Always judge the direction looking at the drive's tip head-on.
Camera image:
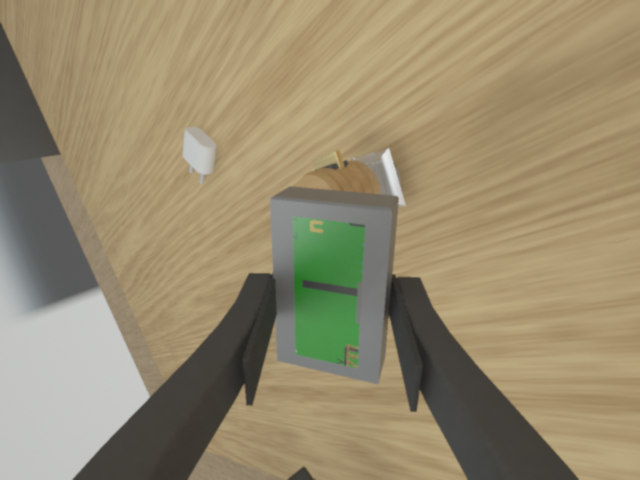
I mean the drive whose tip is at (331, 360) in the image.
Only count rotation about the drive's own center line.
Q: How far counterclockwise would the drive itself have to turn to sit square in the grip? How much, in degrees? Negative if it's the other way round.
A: -16
